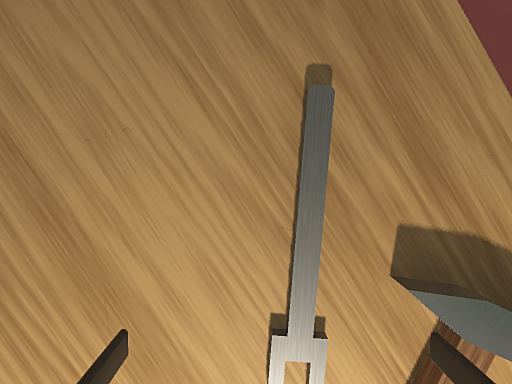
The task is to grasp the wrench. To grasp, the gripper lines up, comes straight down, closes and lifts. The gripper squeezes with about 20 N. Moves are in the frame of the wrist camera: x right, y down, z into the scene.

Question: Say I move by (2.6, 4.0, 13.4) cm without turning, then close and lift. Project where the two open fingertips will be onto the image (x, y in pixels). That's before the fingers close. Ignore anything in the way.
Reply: (230, 317) and (372, 318)

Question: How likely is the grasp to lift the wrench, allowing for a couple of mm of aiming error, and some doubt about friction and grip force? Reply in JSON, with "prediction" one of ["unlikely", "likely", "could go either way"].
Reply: {"prediction": "could go either way"}
